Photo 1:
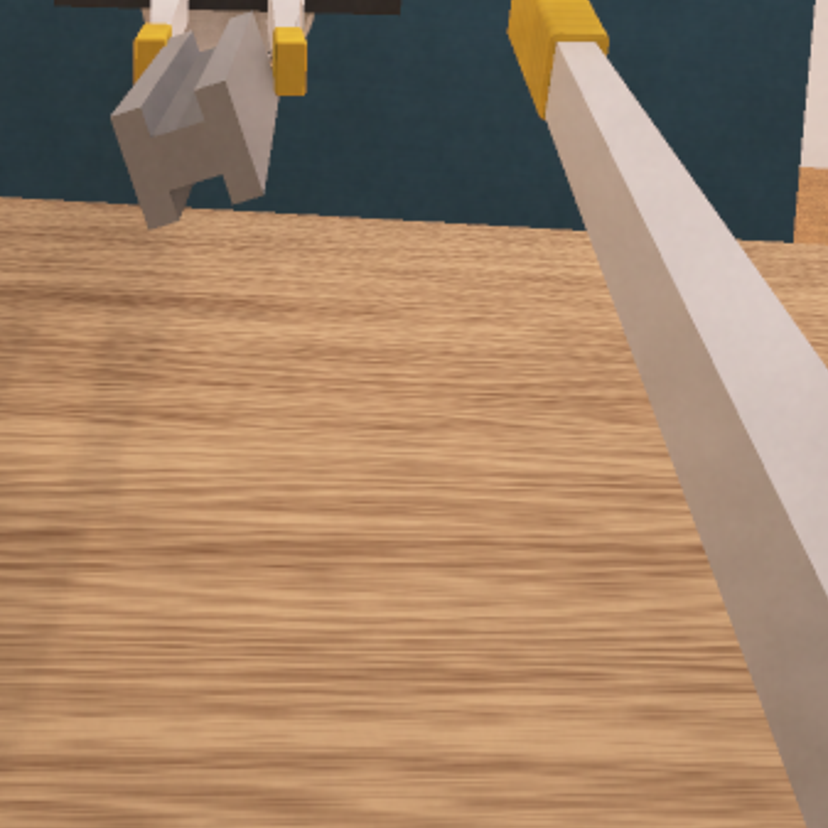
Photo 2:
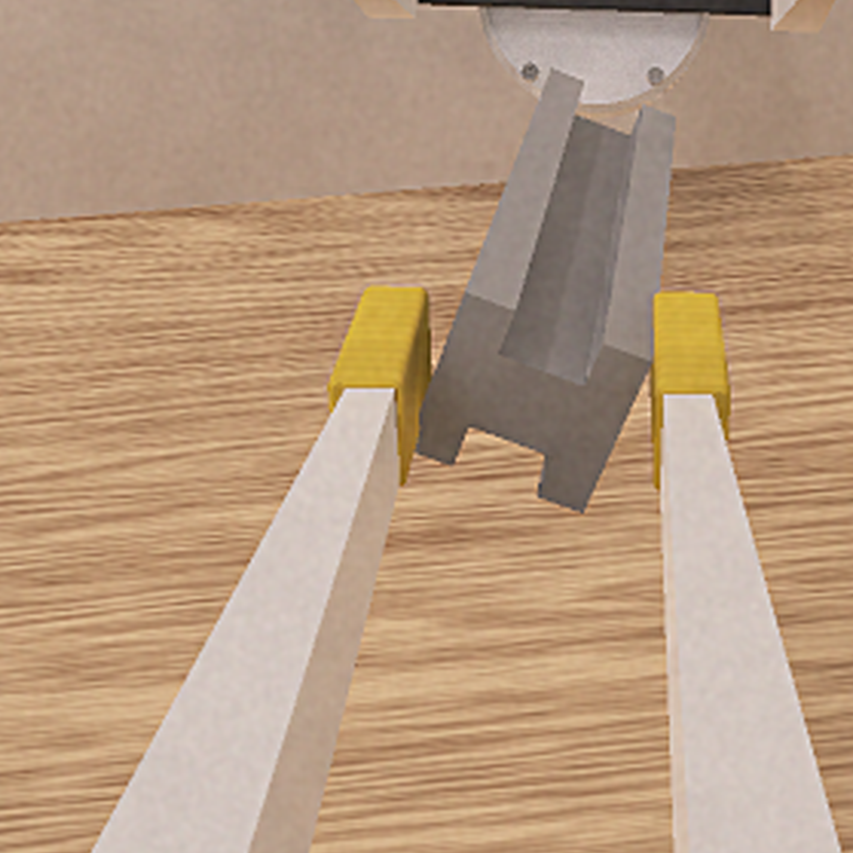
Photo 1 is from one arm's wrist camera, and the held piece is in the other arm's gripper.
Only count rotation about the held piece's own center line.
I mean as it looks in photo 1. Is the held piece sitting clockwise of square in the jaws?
no

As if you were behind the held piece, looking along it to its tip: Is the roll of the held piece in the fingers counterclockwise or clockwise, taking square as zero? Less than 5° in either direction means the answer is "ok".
clockwise

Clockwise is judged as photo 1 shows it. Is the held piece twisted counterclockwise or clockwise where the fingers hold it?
counterclockwise
